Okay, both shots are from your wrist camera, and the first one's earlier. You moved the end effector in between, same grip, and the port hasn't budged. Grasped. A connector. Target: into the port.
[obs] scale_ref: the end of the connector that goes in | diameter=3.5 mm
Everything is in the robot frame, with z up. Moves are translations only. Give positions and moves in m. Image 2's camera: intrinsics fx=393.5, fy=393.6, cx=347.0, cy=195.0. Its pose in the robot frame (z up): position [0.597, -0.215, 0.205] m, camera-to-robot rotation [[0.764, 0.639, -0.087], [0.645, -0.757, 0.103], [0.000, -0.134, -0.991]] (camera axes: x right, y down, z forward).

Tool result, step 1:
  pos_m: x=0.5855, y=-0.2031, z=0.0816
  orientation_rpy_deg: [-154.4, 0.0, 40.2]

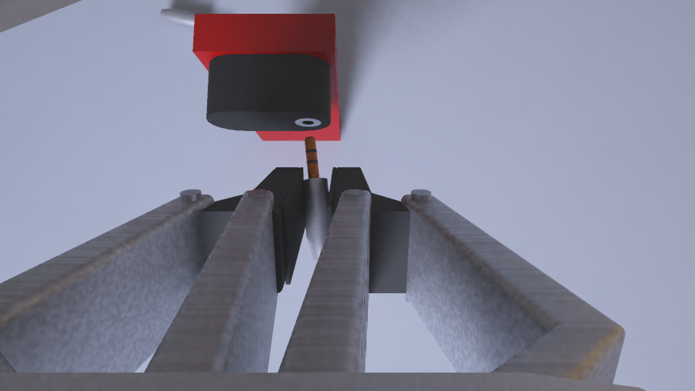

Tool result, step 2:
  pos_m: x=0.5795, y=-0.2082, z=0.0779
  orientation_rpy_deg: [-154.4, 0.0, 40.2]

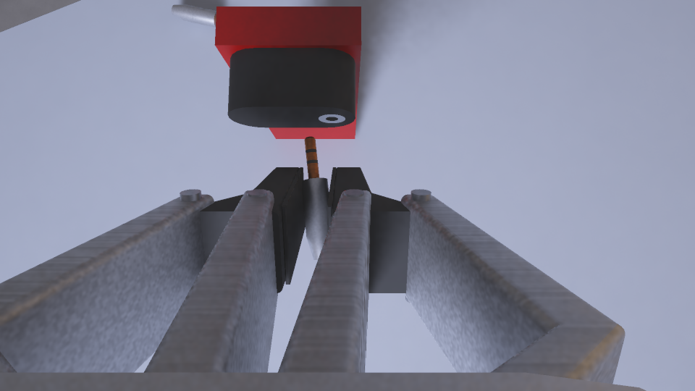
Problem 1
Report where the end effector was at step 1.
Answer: x=0.5855, y=-0.2031, z=0.0816
